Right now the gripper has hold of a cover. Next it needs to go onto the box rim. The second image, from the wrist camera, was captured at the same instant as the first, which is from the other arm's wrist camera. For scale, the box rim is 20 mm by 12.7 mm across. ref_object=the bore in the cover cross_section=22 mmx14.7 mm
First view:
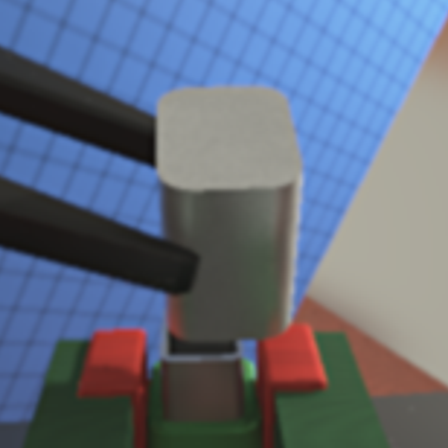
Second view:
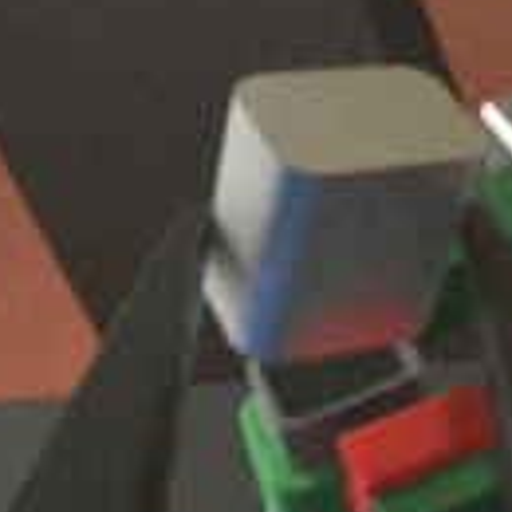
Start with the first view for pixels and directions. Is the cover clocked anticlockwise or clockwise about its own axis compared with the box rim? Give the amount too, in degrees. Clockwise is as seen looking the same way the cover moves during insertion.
1° anticlockwise

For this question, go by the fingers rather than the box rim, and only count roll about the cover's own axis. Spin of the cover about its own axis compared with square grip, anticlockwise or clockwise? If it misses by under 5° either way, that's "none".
Anticlockwise

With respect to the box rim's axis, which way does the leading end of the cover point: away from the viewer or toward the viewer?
Away

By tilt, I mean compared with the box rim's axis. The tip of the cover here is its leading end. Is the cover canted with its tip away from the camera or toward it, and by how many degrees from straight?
Tip away from the camera, 20°
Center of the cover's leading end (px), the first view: (225, 282)
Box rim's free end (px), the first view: (201, 330)
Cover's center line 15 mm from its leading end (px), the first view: (225, 206)
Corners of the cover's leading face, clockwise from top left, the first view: (165, 232), (275, 228), (294, 340), (165, 344)
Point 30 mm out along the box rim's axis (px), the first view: (195, 148)
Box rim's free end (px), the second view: (334, 365)
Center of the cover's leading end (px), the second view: (314, 300)
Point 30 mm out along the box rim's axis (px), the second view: (303, 196)
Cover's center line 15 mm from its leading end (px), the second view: (339, 204)
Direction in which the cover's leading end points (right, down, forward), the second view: [-0.14, 0.82, 0.56]
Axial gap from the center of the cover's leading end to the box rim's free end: 8 mm
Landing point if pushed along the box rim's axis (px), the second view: (323, 342)
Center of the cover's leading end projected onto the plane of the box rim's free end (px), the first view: (226, 330)

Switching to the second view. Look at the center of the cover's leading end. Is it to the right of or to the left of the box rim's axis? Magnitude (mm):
1 mm left
